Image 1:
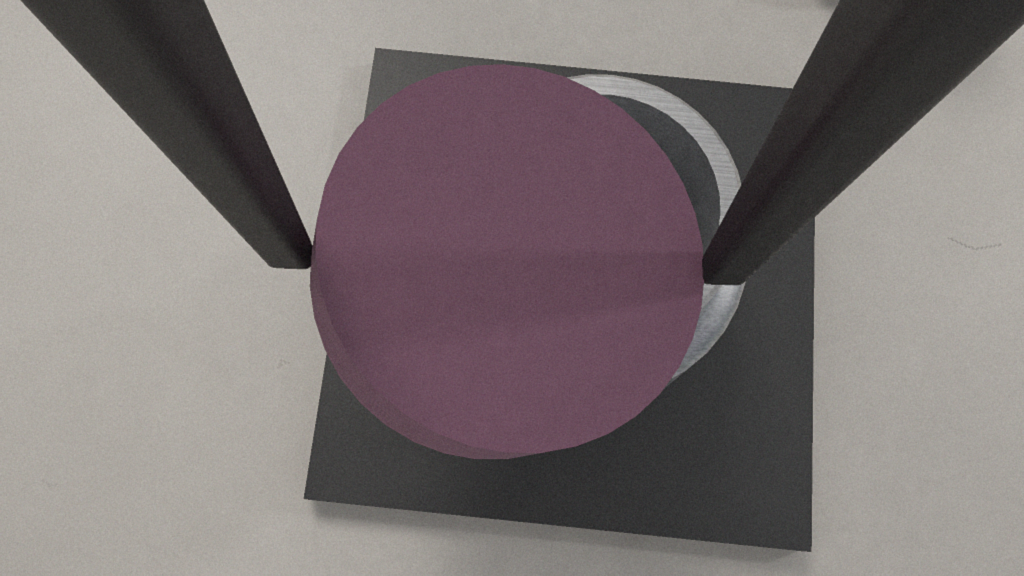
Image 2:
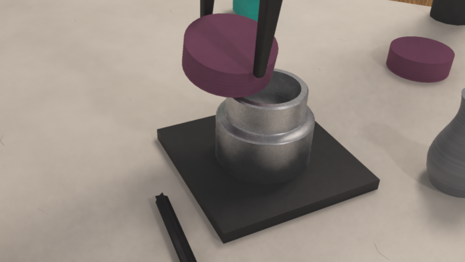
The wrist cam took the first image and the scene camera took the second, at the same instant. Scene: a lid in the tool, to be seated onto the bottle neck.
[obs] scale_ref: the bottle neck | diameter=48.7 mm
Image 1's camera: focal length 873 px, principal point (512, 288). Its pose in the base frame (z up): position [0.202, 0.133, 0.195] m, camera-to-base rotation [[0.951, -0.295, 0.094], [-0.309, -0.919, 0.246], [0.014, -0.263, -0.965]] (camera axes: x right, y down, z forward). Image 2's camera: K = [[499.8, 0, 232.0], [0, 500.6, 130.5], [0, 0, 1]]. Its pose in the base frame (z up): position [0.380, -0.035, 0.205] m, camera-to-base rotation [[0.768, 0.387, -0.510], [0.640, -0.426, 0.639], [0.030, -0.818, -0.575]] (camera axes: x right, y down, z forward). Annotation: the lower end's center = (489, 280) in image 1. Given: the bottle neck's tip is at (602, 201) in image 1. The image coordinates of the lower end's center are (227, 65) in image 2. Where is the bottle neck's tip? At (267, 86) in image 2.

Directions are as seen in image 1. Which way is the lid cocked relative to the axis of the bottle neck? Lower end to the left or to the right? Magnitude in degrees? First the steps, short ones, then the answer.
Lower end at (489, 280)
10 mm back along its center line: (506, 264)
If it were straight, that would be at (489, 261)
The difference has a component of 17.2 px to the right
At about 7.01 px/mm, that's 17.2 / 7.01 = 2.5 mm
Its back end leans asin(2.5 / 10) = 14° that way, so its lower end points to the left
Final answer: Left, 14°

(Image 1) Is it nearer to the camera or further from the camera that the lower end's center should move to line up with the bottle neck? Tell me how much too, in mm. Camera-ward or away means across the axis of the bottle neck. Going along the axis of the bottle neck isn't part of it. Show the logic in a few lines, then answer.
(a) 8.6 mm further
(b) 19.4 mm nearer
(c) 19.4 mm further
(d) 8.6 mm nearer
Image 1: lower end at (489, 280), bottle neck at (602, 201)
Image 2: lower end at (227, 65), bottle neck at (267, 86)
Let g be the gap along the axis, d the offset away from image 1's camera, and s the offset to the right in image 1
s ≈ -15.7 mm
In image 1 it looks -16.6 mm out along the axis: 0.37 g + 0.92 d + 0.13 s = -16.6
In image 2 it looks 10.1 mm out along the axis: 0.87 g + 0.23 d - 0.44 s = 10.1
Solving: g = 8.8 mm, d = -19.4 mm
Final answer: c
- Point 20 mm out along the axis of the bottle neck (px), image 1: (618, 152)
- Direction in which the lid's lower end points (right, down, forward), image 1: [-0.26, 0.23, 0.94]
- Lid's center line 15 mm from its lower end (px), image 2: (230, 45)
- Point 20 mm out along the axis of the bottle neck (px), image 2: (270, 55)
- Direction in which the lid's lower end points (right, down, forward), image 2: [-0.14, 0.66, 0.74]
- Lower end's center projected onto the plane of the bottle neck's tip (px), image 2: (227, 79)
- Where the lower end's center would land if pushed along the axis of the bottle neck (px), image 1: (490, 295)
